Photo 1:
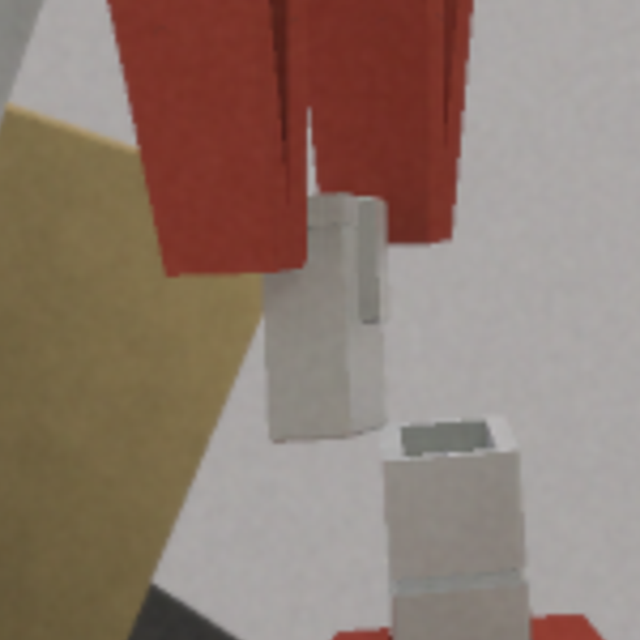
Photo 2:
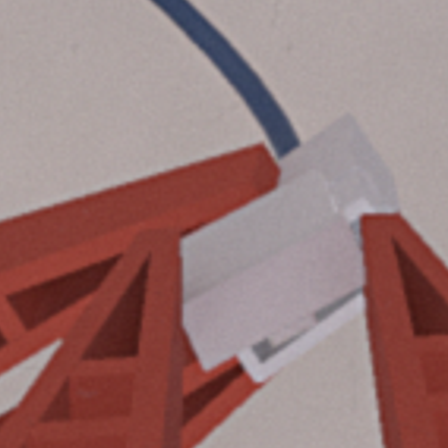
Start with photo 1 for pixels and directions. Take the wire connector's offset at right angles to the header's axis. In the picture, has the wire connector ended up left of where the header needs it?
Yes

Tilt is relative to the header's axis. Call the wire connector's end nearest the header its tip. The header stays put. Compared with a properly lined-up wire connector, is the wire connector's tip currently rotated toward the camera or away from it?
The tip is rotated 5.0° toward the camera.

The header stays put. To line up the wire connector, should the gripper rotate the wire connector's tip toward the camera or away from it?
Rotate the tip 5.0° away from the camera.
